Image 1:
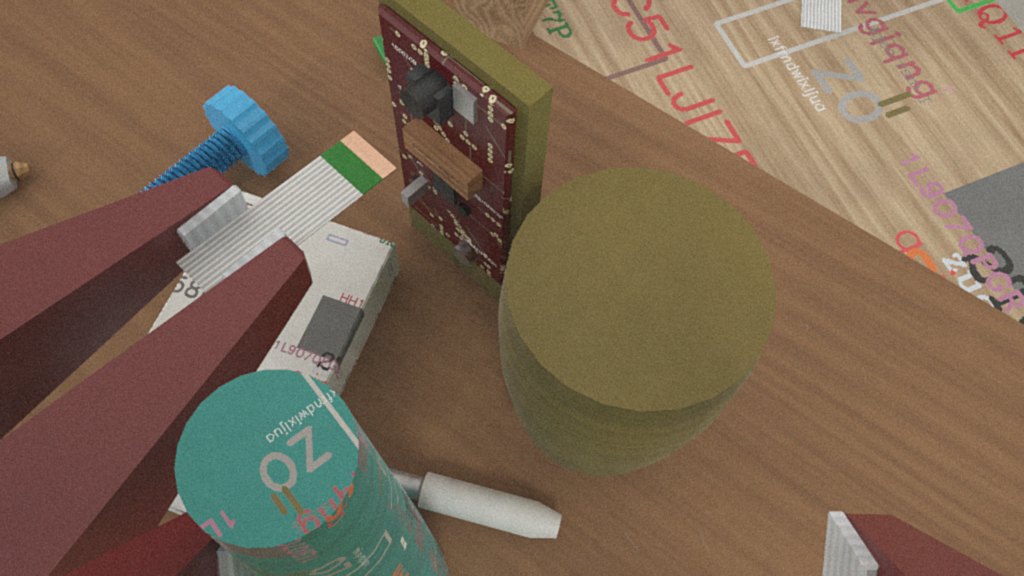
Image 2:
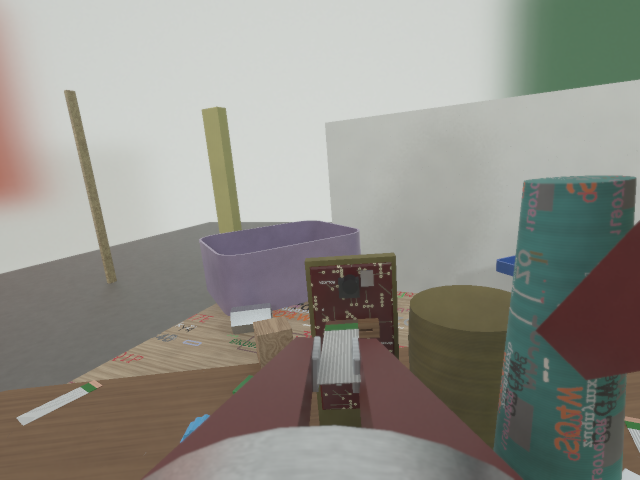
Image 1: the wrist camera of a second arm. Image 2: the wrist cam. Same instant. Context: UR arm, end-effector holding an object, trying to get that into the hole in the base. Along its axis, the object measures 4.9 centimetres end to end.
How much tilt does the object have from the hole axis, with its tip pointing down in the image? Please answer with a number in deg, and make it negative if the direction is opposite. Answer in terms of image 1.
+1
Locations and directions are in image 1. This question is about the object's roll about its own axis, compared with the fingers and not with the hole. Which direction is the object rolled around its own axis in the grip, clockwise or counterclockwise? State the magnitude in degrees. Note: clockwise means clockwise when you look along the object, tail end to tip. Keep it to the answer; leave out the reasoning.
6 deg counterclockwise
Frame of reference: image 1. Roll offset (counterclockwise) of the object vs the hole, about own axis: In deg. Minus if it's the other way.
+2
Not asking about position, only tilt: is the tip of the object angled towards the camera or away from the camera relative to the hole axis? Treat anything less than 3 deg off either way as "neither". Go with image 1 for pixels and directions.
neither
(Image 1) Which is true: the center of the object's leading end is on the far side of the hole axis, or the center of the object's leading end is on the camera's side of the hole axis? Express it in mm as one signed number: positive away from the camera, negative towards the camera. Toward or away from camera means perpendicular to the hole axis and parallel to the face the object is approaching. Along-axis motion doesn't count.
-6.6
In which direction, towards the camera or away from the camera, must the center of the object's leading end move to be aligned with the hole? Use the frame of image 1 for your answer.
Away
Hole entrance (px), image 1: (435, 164)
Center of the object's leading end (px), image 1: (375, 149)
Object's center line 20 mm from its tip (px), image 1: (306, 201)
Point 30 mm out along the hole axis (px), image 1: (341, 242)
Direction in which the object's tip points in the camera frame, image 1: [0.70, -0.62, 0.34]
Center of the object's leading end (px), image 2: (341, 320)
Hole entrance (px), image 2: (357, 330)
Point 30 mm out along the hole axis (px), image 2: (360, 364)
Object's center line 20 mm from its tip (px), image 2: (340, 341)
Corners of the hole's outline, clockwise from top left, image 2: (341, 330), (372, 329), (372, 331), (341, 332)
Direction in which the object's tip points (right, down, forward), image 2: [0.07, -0.22, 0.97]
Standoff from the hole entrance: 11.6 mm
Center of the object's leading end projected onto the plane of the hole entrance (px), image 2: (341, 310)
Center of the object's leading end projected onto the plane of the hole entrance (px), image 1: (412, 120)
